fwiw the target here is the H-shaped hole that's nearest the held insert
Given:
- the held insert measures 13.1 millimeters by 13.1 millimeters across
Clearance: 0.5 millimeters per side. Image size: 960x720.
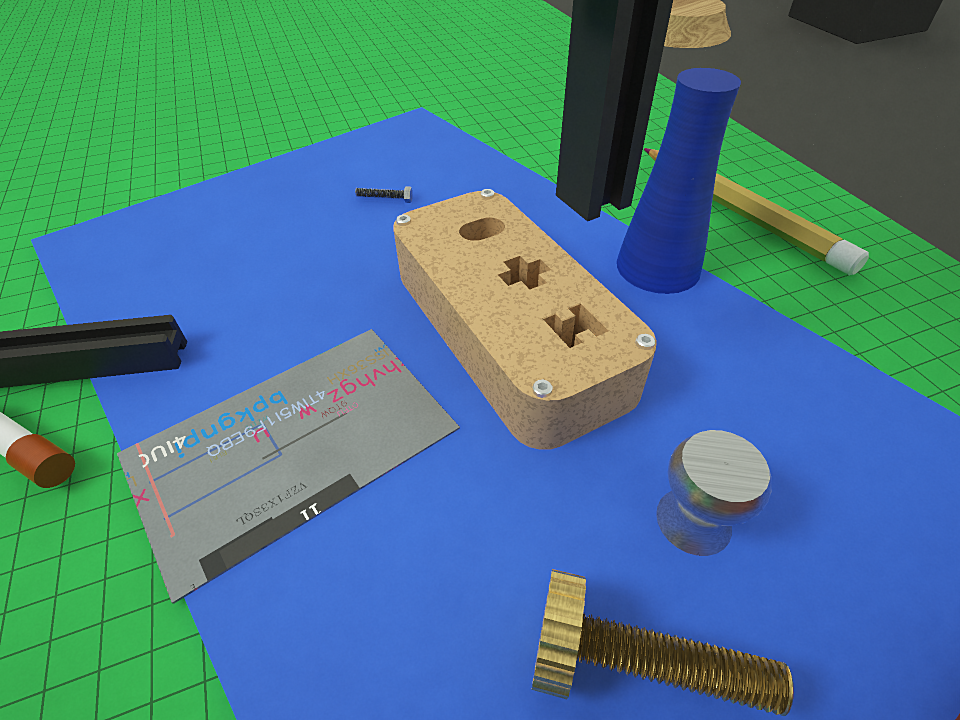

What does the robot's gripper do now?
It's lined up and straight, so slide it straight in.
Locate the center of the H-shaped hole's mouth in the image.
[575, 324]
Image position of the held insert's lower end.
[592, 203]
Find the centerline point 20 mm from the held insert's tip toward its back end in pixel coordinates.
[604, 122]
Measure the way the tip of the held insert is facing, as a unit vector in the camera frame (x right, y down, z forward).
[0.02, 0.68, 0.73]
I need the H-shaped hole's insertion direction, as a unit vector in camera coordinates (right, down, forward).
[0.02, 0.68, 0.73]
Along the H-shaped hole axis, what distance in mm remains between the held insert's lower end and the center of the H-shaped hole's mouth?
41 mm
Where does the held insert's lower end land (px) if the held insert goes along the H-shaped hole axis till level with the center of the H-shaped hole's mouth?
[574, 324]
